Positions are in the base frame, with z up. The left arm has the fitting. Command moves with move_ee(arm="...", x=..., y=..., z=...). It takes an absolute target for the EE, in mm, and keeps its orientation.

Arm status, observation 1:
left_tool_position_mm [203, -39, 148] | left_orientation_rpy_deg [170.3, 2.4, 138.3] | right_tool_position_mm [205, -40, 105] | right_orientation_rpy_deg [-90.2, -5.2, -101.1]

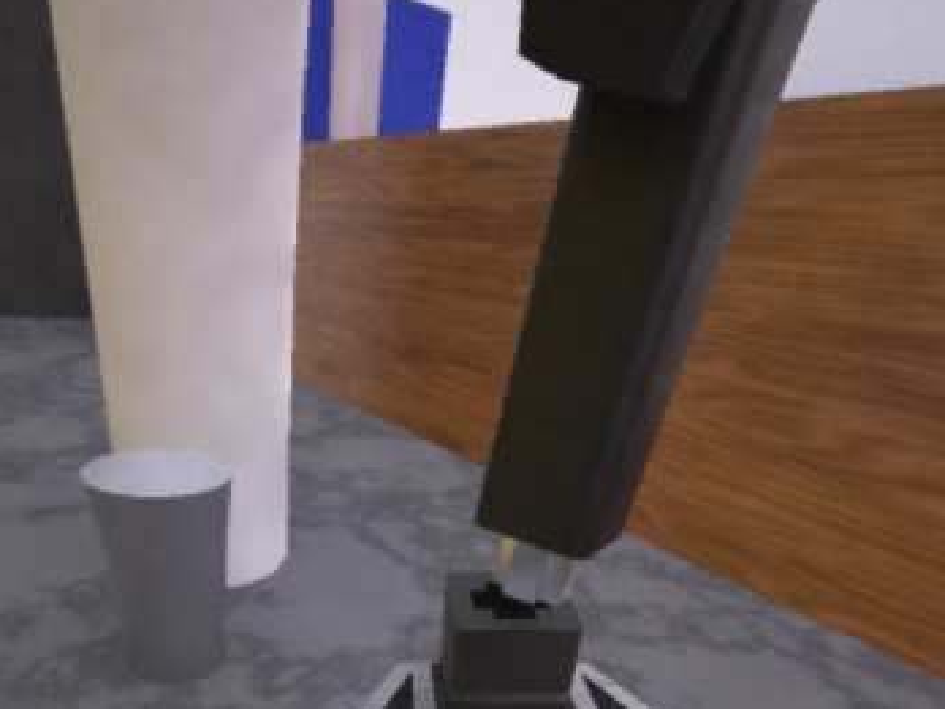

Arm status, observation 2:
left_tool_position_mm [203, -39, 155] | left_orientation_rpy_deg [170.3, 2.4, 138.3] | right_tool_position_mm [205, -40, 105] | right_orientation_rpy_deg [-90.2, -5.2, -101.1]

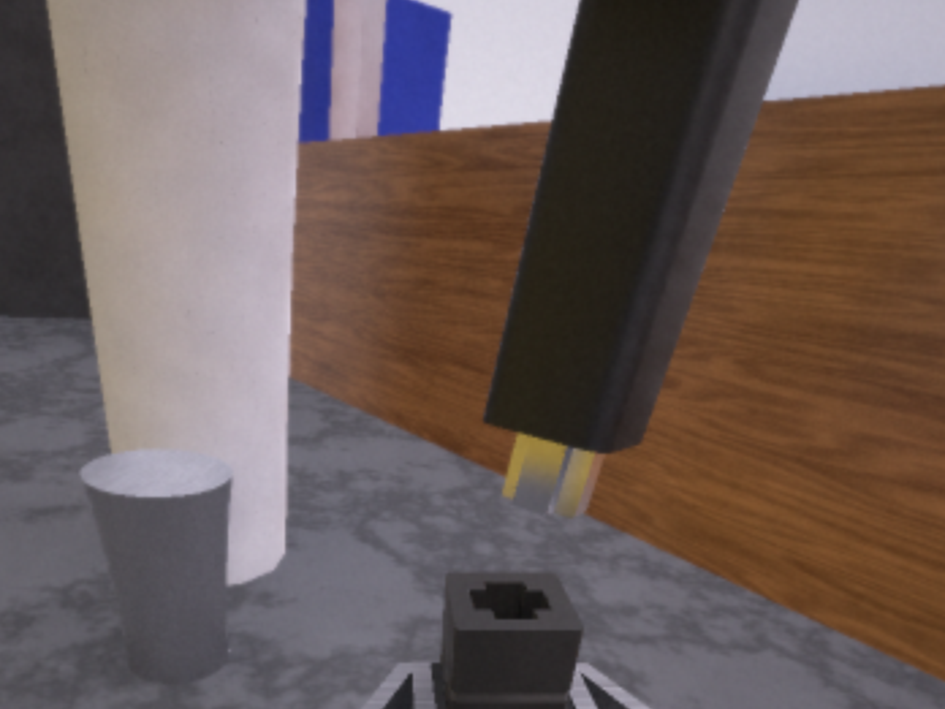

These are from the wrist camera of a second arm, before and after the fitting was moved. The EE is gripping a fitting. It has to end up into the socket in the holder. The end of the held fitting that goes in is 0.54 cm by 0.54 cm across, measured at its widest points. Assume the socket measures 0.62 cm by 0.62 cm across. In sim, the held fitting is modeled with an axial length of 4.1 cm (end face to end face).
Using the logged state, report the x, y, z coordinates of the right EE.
[205, -40, 105]
